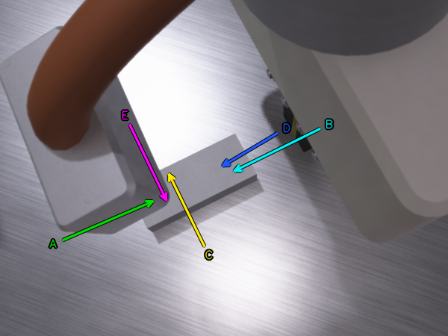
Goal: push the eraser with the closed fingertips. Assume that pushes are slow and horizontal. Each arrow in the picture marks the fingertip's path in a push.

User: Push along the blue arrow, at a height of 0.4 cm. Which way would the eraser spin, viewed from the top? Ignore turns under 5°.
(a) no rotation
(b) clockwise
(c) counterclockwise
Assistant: a
